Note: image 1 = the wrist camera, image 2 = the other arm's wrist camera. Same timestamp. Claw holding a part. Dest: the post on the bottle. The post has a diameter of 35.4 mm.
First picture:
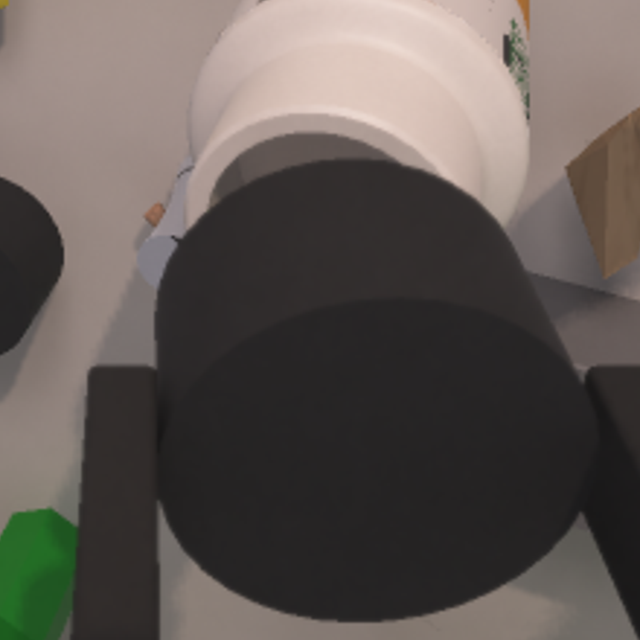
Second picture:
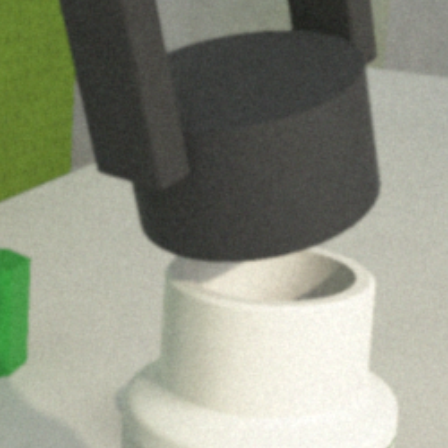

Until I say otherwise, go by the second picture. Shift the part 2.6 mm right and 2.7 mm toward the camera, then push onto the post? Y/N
No. That move goes the wrong way. Swing the part's rear end 12 deg right and 13 deg away from the camera, pivoting on its leading end. Move the part 2.6 mm right and 2.7 mm away from the camera. Then guide it straight on.
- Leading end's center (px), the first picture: [337, 313]
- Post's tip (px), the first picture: [323, 238]
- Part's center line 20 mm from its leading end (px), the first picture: [372, 455]
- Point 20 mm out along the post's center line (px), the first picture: [292, 345]
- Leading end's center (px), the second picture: [260, 199]
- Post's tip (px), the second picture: [270, 271]
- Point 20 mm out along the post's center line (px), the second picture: [279, 156]
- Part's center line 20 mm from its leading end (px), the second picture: [241, 88]
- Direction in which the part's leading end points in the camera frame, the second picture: [0.12, 0.91, 0.39]
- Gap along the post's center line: 13.1 mm
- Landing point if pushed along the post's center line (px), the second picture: [255, 275]
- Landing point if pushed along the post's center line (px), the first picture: [354, 245]
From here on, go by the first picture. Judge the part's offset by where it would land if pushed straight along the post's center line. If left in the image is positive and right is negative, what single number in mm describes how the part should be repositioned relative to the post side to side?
+3.7 mm
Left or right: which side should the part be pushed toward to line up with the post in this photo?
left
